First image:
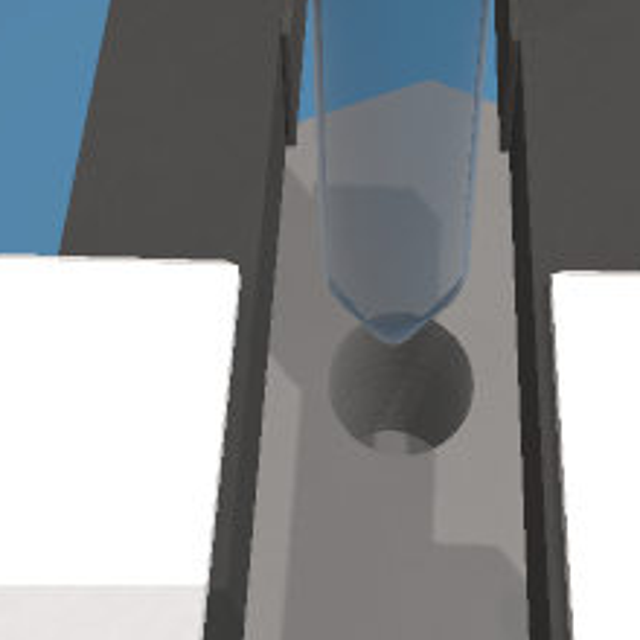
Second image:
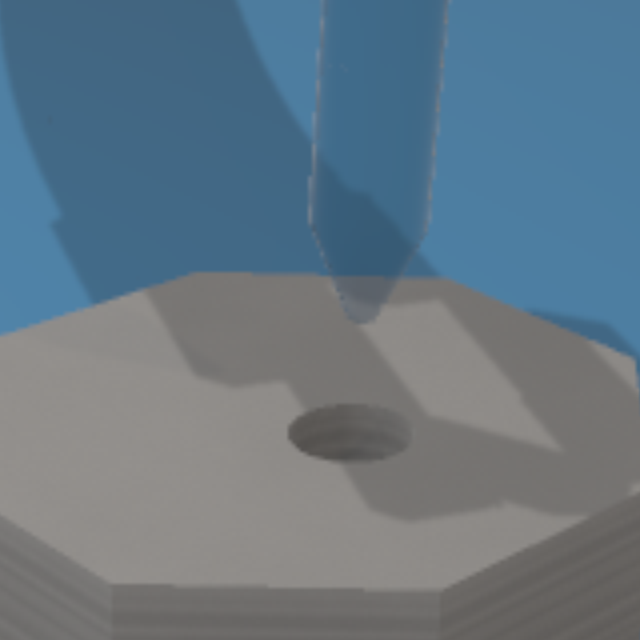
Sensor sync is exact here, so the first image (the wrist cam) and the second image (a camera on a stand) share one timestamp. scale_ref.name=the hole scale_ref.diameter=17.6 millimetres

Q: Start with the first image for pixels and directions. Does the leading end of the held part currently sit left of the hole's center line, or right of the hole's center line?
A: left

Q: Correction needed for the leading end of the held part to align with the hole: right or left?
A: right

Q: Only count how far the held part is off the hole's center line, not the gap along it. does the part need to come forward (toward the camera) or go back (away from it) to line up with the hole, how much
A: back, 1.2 mm

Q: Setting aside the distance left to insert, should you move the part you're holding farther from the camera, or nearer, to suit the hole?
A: Farther

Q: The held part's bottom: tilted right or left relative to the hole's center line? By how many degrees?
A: right, 2°

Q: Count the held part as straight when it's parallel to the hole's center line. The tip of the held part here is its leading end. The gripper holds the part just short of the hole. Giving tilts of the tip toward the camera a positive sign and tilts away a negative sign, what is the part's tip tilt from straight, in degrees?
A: +5°

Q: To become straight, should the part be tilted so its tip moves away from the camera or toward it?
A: It should be tilted so its tip moves away from the camera.
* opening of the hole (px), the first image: [400, 381]
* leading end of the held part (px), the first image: [393, 328]
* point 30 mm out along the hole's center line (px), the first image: [411, 264]
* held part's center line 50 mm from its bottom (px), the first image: [400, 37]
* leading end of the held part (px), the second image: [361, 316]
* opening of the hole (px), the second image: [352, 432]
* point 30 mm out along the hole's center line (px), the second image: [354, 230]
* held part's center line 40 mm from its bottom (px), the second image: [382, 42]
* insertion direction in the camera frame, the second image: [-0.05, 0.92, 0.39]
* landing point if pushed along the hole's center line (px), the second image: [359, 427]
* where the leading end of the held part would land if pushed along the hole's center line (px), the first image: [388, 390]

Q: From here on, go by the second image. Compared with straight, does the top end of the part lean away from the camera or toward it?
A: toward

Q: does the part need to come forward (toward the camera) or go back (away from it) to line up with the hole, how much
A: forward, 1.6 mm
